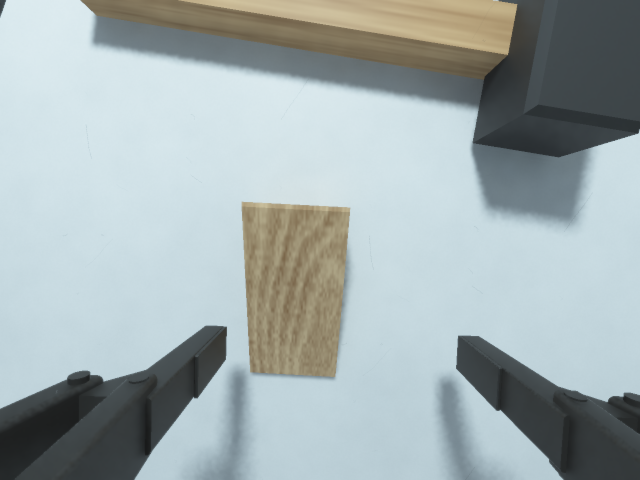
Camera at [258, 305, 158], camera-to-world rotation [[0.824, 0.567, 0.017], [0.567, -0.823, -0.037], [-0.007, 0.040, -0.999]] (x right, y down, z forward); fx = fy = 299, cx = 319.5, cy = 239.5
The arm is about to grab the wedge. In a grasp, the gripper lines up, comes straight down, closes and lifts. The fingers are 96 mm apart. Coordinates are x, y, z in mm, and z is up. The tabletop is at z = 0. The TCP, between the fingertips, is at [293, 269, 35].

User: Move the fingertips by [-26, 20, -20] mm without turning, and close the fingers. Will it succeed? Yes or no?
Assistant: Yes

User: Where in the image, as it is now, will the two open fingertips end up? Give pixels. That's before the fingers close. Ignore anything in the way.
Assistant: [217, 261] and [417, 269]

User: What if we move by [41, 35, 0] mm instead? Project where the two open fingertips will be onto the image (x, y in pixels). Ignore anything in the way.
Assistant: [355, 328] and [587, 338]

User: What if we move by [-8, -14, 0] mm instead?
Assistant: [193, 359] and [422, 368]
